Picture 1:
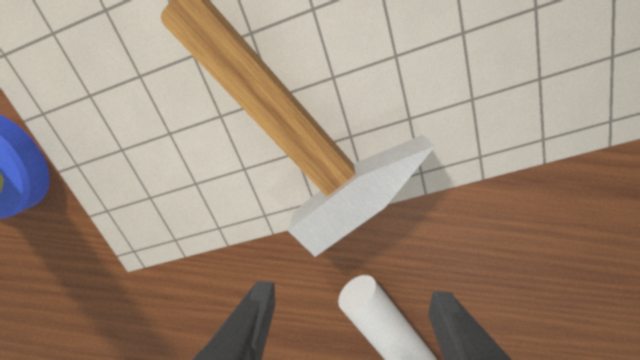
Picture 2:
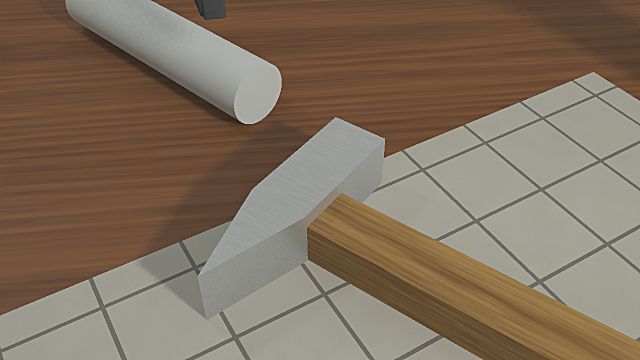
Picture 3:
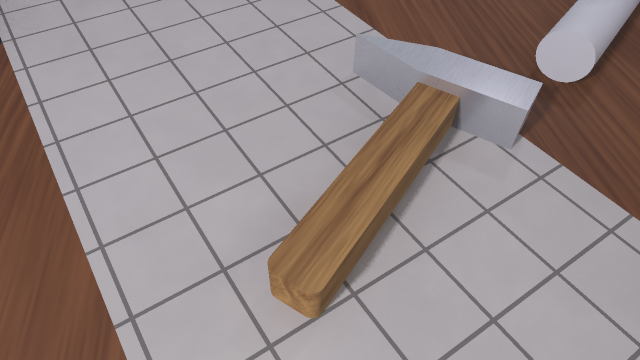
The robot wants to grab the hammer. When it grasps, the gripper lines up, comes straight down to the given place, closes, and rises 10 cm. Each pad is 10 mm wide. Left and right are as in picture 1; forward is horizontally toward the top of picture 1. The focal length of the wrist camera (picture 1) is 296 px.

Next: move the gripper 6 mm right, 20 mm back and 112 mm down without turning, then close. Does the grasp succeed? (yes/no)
no

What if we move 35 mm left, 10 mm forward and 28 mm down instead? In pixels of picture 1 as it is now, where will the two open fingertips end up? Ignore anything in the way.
[214, 234] and [341, 240]

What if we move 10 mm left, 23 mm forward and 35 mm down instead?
[266, 204] and [395, 210]

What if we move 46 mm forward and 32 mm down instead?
[283, 163] and [423, 168]

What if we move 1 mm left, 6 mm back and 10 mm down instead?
[277, 287] and [418, 295]

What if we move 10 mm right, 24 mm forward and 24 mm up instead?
[287, 290] and [498, 303]

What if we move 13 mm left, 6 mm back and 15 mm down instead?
[255, 280] and [390, 288]
